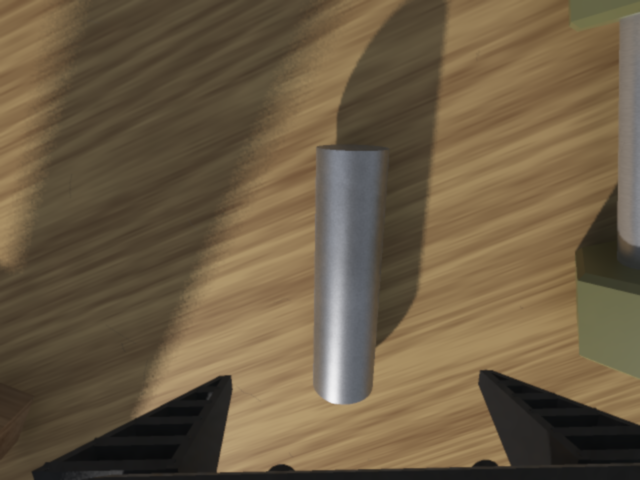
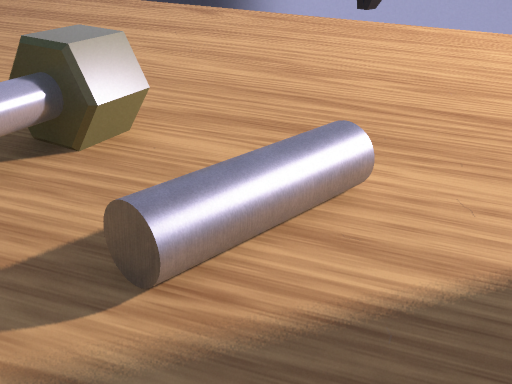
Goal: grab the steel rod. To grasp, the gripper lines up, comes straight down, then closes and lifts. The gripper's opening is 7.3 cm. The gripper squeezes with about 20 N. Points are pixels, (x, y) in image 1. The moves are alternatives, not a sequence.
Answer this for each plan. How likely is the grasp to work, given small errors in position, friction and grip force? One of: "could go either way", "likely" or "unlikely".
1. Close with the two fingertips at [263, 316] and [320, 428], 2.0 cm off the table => unlikely
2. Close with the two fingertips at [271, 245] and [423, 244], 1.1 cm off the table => likely
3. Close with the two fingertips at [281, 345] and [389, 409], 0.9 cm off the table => unlikely
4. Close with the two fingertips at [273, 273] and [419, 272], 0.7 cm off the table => likely
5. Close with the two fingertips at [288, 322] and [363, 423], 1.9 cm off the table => unlikely
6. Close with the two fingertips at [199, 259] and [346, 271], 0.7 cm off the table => unlikely
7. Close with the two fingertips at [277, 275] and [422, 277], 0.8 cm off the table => likely
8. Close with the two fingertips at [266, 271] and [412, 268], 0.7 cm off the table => likely
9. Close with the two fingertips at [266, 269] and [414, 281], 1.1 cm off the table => likely
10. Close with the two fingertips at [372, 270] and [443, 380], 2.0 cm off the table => unlikely
